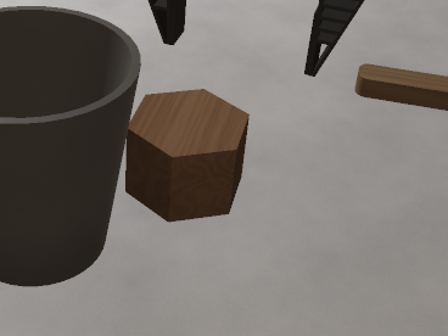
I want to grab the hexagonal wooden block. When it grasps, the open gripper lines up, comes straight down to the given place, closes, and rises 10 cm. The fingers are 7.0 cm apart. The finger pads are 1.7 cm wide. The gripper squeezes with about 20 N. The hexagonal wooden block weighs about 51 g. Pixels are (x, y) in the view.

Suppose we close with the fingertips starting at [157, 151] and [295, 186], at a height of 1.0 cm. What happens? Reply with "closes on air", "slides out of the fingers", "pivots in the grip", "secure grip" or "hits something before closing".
hits something before closing
